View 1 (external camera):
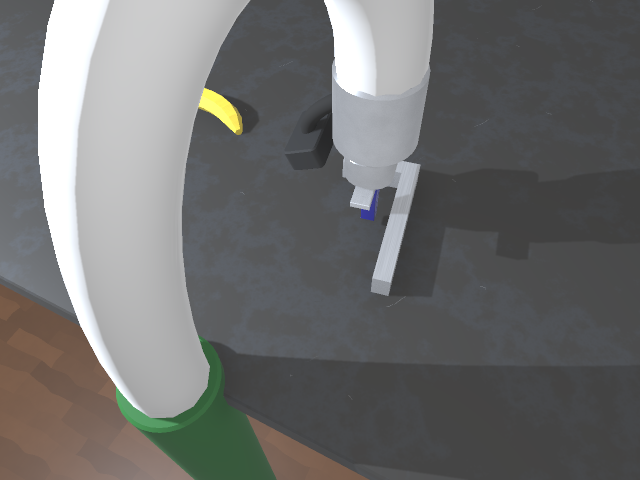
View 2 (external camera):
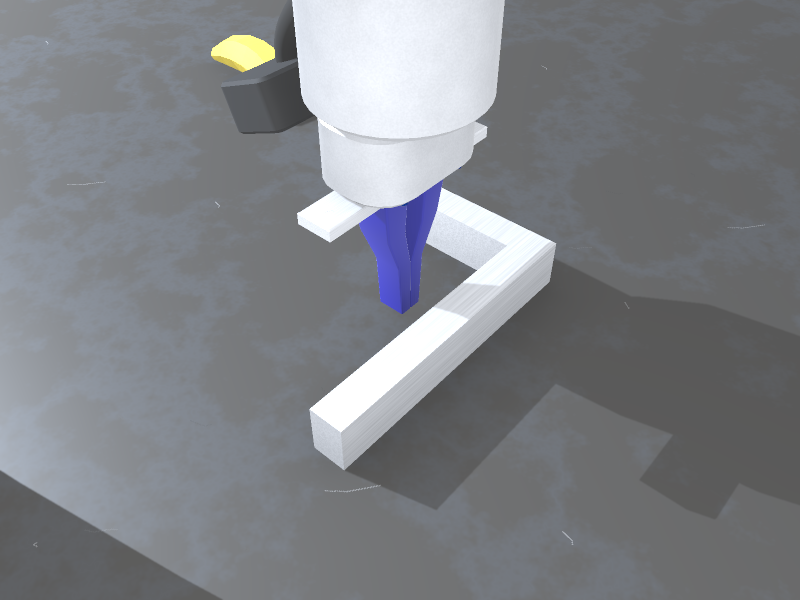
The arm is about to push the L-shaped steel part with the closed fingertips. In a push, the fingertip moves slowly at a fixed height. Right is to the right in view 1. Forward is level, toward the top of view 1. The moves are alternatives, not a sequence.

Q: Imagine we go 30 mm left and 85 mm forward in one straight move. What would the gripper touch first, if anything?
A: The L-shaped steel part

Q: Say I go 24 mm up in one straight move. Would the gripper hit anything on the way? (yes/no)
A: no

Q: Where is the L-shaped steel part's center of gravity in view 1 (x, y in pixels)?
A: [389, 207]

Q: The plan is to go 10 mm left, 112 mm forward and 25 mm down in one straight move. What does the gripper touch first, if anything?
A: The L-shaped steel part

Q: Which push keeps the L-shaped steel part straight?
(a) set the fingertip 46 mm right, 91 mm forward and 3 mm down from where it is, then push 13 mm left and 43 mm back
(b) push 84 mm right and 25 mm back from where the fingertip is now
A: (a)

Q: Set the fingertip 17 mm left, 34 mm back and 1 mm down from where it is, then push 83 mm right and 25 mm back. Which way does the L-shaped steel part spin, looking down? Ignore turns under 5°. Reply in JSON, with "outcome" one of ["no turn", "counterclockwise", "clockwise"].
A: {"outcome": "counterclockwise"}

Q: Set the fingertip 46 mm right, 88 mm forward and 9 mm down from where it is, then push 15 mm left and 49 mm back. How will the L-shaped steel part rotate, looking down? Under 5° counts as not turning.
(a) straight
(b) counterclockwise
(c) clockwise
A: a

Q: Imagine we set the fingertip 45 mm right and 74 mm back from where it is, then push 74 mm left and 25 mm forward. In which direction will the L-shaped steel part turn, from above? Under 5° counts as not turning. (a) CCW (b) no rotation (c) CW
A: c
